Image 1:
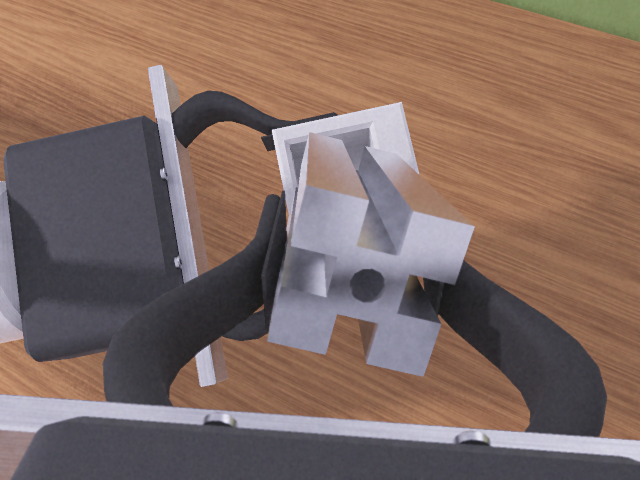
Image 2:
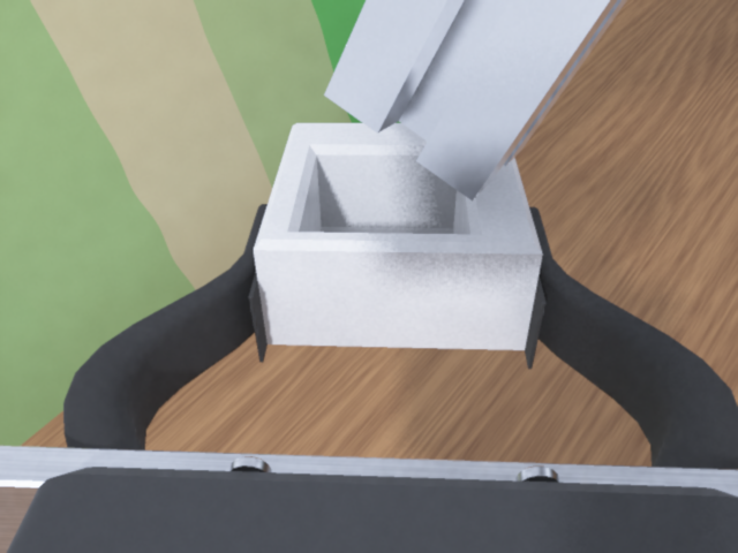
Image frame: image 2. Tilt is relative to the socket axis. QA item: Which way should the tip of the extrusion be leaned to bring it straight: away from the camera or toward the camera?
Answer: The tip should be leaned 2° toward the camera.
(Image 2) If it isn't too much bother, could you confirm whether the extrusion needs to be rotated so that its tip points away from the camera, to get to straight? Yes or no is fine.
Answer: No
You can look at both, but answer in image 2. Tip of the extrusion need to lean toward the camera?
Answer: Yes
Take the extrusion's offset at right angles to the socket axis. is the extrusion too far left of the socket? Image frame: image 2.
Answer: no
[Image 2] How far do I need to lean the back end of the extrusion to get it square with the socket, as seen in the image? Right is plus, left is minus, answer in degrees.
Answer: -26°
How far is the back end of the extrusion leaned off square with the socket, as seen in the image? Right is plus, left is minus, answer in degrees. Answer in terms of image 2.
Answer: 26°
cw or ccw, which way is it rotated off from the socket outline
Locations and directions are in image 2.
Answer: cw
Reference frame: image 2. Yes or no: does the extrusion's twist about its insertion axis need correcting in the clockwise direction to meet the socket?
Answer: No
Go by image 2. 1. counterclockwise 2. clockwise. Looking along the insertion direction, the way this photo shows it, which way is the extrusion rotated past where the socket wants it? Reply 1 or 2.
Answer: 2
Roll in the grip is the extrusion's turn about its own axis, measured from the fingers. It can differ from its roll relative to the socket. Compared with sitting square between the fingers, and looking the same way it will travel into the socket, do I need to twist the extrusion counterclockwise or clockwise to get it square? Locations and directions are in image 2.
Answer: counterclockwise
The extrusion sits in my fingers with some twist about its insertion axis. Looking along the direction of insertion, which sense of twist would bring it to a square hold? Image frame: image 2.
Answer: Counterclockwise
